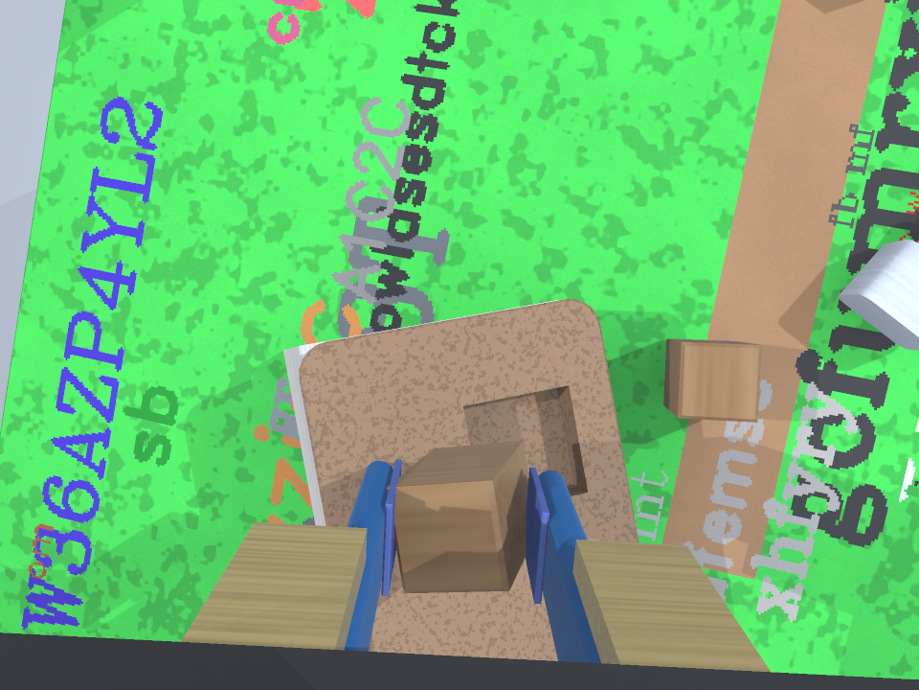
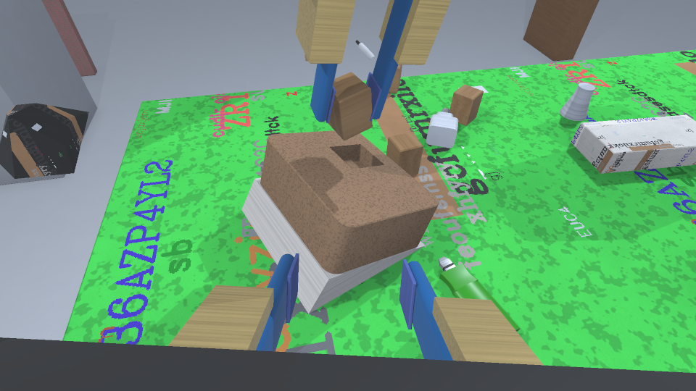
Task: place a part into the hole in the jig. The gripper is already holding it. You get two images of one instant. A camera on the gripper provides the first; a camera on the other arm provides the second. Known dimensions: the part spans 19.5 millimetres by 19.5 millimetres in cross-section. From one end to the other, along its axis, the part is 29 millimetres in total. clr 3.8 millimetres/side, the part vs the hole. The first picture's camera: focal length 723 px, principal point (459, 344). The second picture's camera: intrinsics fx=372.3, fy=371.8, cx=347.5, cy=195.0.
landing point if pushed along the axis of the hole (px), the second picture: (339, 159)
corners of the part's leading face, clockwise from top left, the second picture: (329, 124), (354, 112), (370, 128), (344, 140)
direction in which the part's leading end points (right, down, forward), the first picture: [0.28, -0.12, 0.95]
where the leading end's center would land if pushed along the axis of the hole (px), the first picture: (466, 470)
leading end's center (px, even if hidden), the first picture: (485, 488)

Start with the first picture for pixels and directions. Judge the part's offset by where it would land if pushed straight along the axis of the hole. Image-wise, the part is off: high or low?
Low

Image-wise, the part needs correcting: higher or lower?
Higher
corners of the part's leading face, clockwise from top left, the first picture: (439, 451), (520, 444), (532, 527), (451, 531)
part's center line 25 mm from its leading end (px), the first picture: (451, 532)

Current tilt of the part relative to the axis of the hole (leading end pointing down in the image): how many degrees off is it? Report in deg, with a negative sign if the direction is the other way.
-7.7
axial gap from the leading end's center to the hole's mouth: 23.6 mm
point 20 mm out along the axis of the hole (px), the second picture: (365, 128)
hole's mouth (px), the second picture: (356, 155)
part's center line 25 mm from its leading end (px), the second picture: (346, 90)
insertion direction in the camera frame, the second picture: [-0.26, 0.80, 0.55]
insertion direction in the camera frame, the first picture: [-0.15, 0.01, 0.99]
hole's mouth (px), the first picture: (526, 449)

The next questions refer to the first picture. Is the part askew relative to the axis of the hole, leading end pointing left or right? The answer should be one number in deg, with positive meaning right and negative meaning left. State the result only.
+24.7

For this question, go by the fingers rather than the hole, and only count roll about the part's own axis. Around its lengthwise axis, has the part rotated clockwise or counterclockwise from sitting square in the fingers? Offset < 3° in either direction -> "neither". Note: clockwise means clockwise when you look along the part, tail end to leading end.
counterclockwise

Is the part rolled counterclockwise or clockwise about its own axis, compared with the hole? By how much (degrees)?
clockwise, 1.8°

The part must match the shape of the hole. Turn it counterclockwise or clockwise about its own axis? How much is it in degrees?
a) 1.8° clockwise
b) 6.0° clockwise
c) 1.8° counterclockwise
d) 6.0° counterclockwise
c
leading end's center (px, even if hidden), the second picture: (349, 126)
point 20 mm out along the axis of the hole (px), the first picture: (548, 461)

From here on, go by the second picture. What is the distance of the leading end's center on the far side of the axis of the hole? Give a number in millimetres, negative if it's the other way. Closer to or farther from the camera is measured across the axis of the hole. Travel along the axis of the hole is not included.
-12.1

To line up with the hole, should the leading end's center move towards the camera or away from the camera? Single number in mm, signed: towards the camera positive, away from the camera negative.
-12.1

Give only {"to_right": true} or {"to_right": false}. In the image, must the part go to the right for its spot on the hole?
{"to_right": true}

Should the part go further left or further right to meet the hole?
right
